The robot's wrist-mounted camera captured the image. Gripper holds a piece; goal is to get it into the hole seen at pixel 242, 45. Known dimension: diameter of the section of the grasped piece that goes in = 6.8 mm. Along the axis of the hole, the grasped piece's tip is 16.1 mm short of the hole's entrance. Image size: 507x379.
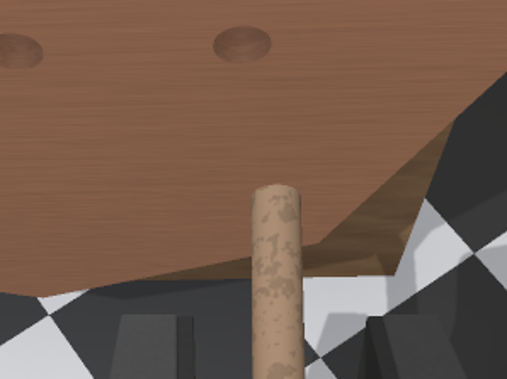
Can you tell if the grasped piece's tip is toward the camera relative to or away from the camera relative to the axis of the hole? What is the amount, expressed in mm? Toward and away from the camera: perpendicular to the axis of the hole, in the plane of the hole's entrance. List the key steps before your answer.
Tip at (275, 197), hole at (242, 45)
Gap along the axis ≈ 16.1 mm
Pushed straight in, it lands at (271, 97)
Its miss has a component of 53.3 px away from the camera
Scale that way ≈ 4.5 px/mm
Offset = 53.3 / 4.5 = 11.8 mm
Final answer: 11.8 mm away
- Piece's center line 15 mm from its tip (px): (277, 298)
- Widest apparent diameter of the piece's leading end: 50 px
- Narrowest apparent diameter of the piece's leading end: 24 px
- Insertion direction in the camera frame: [0.00, -0.94, 0.33]
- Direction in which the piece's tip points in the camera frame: [0.02, -0.94, 0.33]
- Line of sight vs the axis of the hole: 52°
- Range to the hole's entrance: 13.7 cm
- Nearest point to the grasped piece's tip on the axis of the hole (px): (245, 151)
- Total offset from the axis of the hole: 12.4 mm
